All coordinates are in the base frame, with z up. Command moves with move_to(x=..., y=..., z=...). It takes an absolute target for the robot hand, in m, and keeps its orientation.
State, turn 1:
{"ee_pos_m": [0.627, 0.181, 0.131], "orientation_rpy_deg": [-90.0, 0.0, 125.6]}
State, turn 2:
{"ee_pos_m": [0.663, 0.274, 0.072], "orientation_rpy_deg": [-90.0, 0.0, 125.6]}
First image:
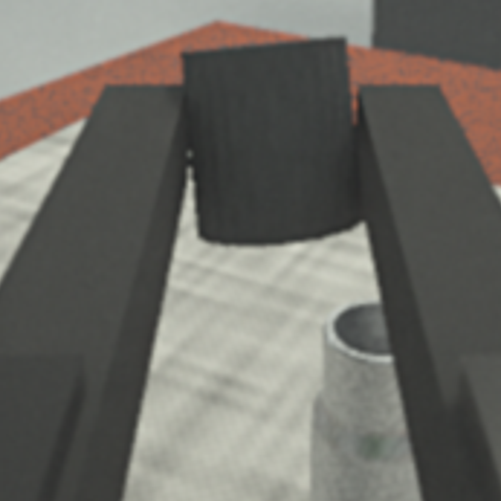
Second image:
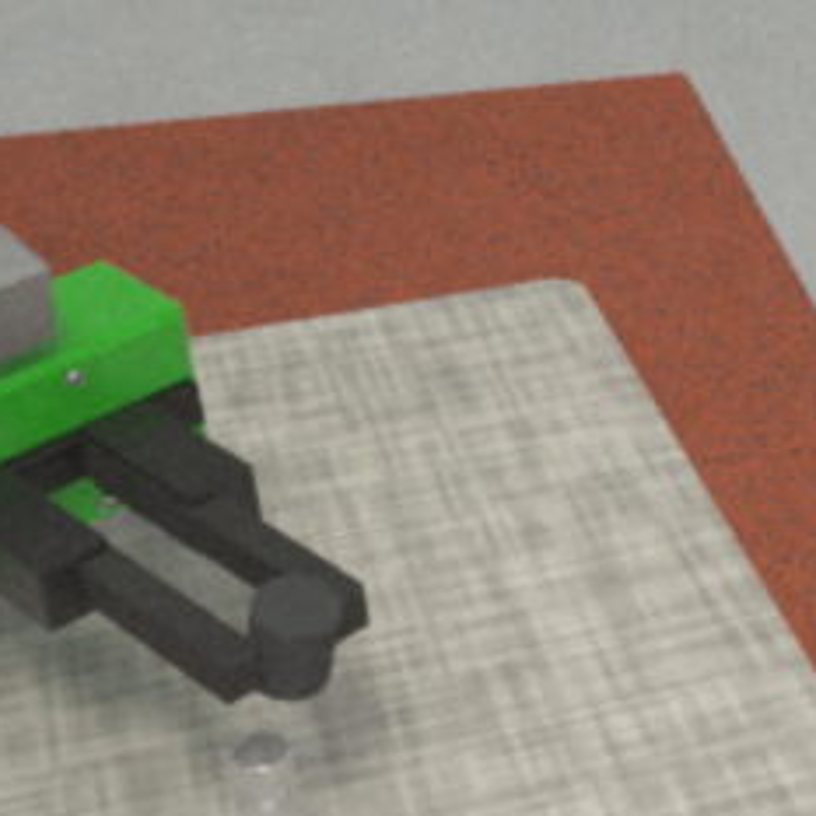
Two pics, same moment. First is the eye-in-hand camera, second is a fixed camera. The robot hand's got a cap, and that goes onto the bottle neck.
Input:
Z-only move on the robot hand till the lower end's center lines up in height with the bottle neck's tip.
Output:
move_to(x=0.663, y=0.274, z=0.056)
